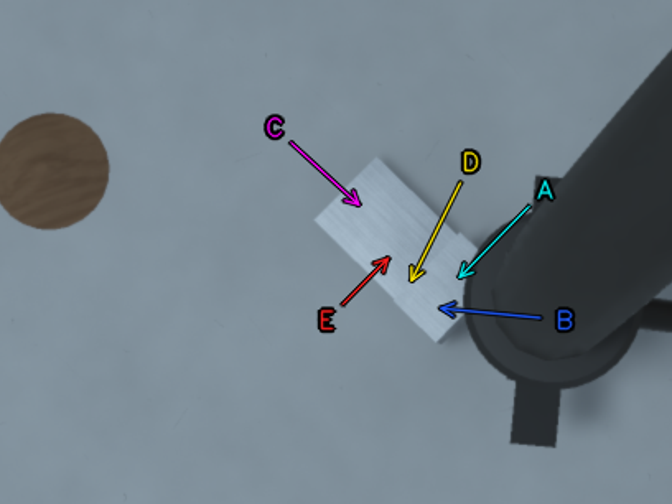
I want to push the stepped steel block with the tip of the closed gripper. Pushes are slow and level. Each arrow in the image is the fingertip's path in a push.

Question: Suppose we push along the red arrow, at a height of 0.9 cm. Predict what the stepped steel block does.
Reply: It slides, and turns clockwise by about 25° (seen from above).
